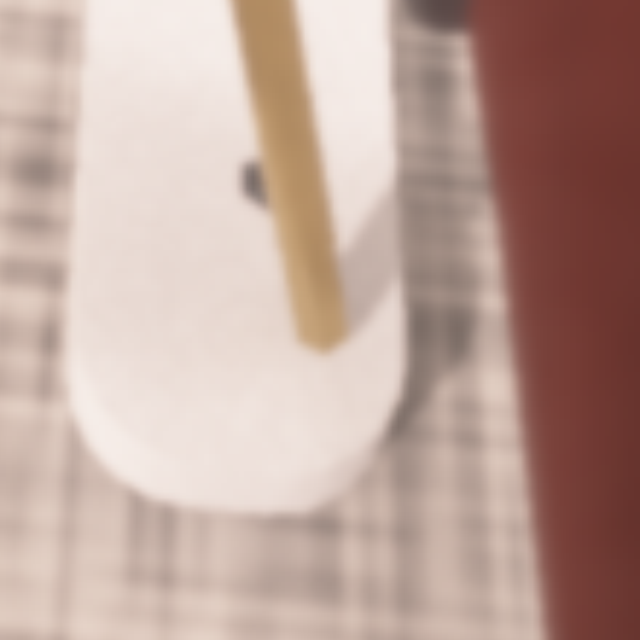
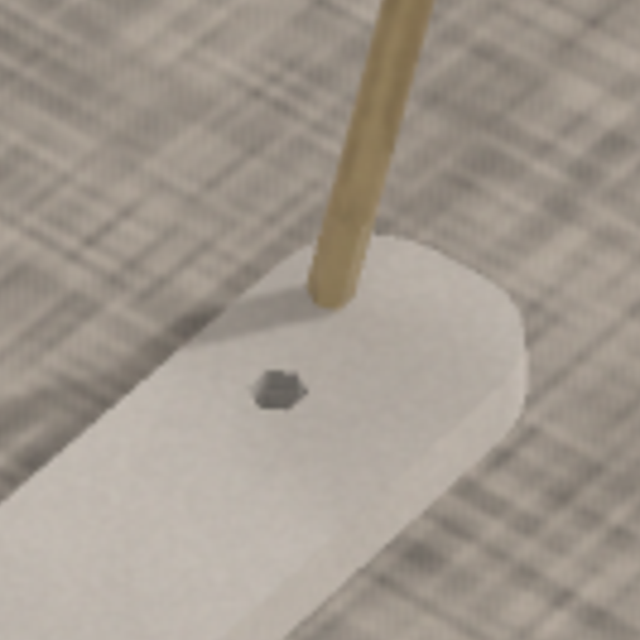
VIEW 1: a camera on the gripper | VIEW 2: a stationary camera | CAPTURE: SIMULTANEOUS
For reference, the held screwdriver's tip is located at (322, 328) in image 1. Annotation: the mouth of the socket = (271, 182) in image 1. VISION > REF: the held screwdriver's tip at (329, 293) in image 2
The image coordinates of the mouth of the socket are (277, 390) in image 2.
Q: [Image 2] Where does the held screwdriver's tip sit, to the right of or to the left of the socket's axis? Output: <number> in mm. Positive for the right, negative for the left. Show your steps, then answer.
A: Bottom at (329, 293), socket at (277, 390)
Gap along the axis ≈ 0.5 mm
Pushed straight in, it lands at (329, 298)
Its miss has a component of 55.9 px to the right
Scale that way ≈ 14.45 px/mm
Offset = 55.9 / 14.45 = 3.9 mm
So: 3.9

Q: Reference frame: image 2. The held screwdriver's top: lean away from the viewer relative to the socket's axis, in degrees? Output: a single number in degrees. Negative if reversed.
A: -10

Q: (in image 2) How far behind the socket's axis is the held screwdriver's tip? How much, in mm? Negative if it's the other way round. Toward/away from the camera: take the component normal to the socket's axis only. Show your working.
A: Image 2: bottom at (329, 293), socket at (277, 390)
Image 1: bottom at (322, 328), socket at (271, 182)
Let g be the gap along the axis, d the offset away from image 2's camera, and s the offset to the right in image 2
s ≈ 3.9 mm
In image 2 it looks 6.5 mm out along the axis: 0.71 g + 0.7 d = 6.5
In image 1 it looks -6.8 mm out along the axis: 0.52 g - 0.48 d - 0.71 s = -6.8
Solving: g = 0.4 mm, d = 8.9 mm
So: 8.9
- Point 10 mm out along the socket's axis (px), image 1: (295, 93)
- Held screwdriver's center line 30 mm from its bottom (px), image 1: (269, 34)
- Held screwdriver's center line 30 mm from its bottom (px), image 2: (401, 24)
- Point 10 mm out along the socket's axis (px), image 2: (272, 284)
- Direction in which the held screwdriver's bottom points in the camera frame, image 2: [-0.17, 0.66, 0.73]
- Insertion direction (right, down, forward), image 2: [0.02, 0.78, 0.62]
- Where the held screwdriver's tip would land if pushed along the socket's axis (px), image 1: (321, 332)
